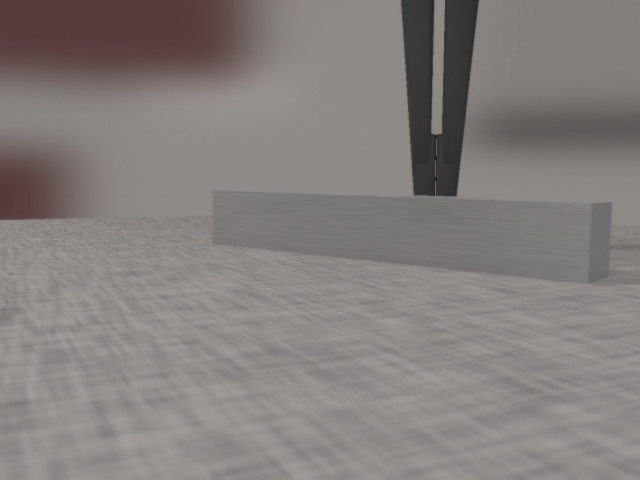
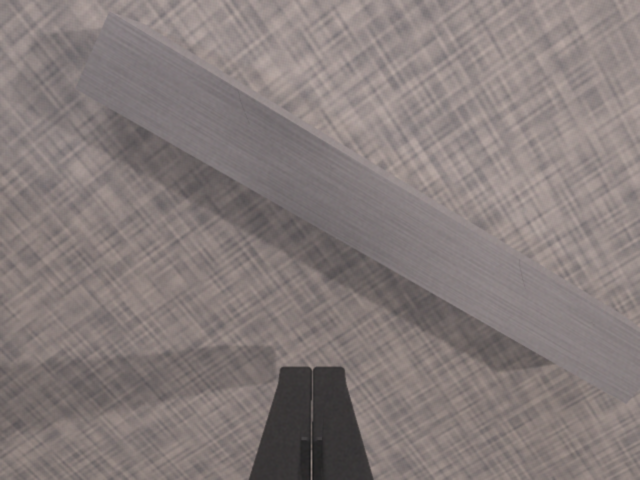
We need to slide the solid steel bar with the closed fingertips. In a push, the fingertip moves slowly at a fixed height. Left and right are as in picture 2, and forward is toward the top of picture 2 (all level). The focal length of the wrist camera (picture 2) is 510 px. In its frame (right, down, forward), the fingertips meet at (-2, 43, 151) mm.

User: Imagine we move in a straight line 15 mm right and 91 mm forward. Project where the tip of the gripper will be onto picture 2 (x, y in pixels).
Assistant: (373, 60)

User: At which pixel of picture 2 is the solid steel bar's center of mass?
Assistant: (391, 219)

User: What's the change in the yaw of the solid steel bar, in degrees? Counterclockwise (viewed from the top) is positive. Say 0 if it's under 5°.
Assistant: -27
